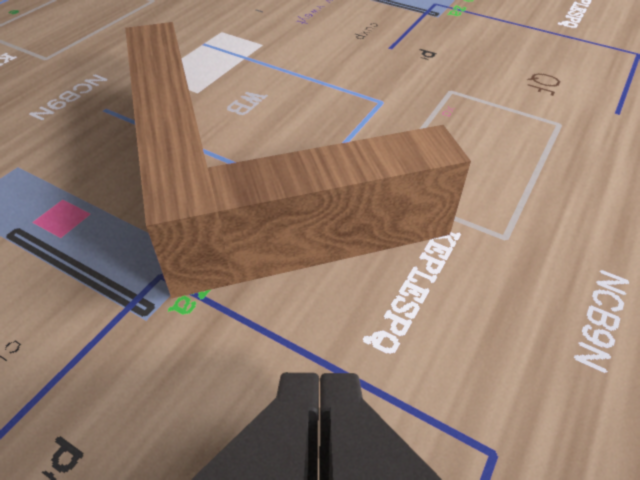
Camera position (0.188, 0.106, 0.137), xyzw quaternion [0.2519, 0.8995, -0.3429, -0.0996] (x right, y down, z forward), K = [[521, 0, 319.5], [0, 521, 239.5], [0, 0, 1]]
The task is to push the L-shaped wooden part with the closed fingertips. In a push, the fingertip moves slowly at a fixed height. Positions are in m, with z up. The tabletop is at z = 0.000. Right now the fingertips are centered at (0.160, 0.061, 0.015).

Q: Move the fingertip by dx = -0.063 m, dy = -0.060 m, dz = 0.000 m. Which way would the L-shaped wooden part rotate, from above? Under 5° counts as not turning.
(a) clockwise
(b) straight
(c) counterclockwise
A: c
